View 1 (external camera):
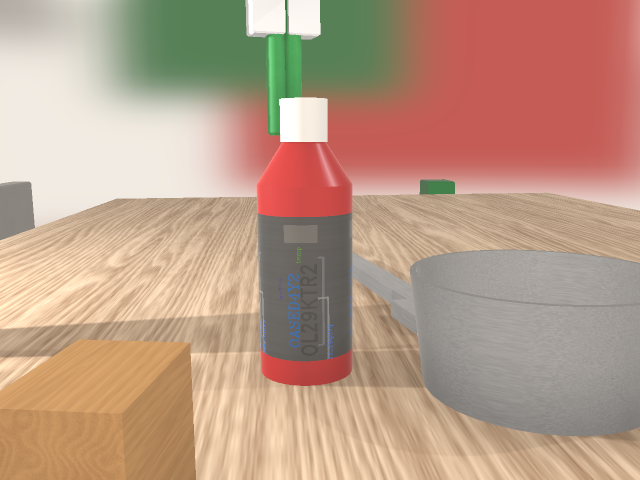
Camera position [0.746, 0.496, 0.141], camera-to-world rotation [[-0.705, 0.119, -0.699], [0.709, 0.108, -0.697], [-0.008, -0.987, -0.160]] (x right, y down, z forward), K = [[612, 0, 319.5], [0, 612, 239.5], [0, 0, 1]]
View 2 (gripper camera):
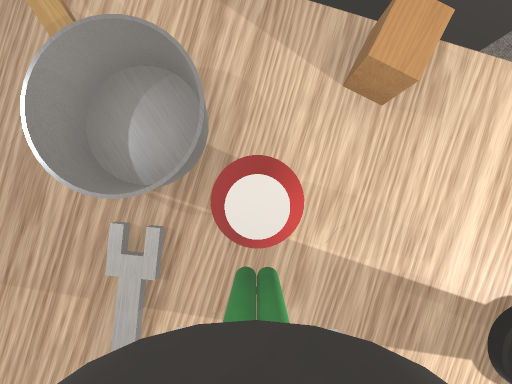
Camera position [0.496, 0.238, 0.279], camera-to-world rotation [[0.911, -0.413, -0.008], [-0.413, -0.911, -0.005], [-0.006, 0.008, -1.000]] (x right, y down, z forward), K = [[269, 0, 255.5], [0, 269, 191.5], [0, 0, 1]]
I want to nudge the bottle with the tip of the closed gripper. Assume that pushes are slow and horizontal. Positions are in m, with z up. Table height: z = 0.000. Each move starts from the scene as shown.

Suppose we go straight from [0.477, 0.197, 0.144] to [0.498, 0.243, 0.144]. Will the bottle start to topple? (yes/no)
yes

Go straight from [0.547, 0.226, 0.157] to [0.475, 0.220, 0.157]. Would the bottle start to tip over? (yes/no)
yes

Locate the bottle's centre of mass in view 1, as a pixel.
[305, 260]
